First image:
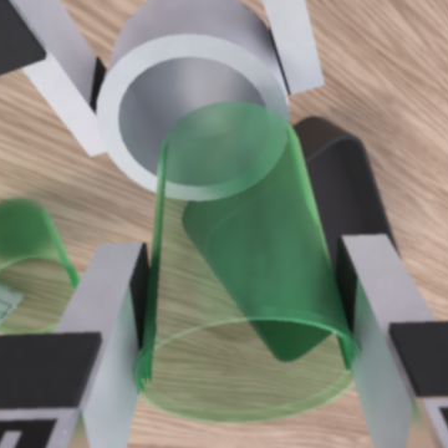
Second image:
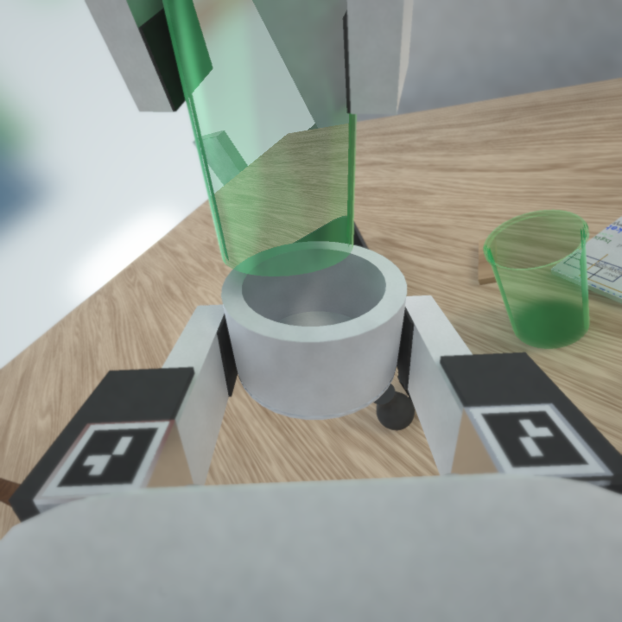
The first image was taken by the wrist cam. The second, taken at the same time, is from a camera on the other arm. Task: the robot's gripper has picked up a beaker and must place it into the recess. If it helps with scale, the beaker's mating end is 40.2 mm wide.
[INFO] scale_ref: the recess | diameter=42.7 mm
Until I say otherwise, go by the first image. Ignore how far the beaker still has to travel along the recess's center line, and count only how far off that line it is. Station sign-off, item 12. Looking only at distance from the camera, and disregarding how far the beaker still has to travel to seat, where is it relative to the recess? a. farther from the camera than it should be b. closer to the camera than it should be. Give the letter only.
a
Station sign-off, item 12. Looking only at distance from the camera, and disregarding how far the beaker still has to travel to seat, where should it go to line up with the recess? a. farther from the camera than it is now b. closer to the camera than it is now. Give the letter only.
b
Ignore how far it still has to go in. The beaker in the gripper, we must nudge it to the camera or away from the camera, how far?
To the camera, 6 mm.
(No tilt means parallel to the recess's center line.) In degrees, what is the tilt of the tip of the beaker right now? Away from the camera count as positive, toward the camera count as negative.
-4°
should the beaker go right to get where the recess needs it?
no
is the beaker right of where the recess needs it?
yes
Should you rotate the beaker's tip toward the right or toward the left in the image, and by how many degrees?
Toward the right, 3°
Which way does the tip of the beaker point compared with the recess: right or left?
Left
